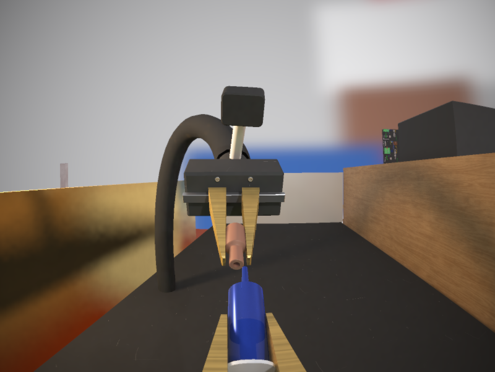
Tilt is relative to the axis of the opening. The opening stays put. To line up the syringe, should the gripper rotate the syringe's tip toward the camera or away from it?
Rotate the tip 3° away from the camera.
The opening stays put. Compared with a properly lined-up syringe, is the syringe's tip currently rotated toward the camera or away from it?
The tip is rotated 3° toward the camera.
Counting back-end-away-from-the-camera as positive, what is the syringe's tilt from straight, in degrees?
3 degrees
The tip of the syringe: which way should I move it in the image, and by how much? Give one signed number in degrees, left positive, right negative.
2°
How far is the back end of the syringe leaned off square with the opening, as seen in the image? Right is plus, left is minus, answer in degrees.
-2°
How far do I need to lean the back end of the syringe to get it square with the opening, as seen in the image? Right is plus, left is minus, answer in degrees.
2°
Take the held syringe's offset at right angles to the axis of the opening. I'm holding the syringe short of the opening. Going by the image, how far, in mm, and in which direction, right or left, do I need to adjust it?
5.1 mm, left
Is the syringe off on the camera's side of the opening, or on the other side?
the camera's side
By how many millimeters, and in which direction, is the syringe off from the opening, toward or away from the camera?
22.6 mm toward the camera
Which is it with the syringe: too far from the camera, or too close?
Too close to the camera, 22.6 mm.
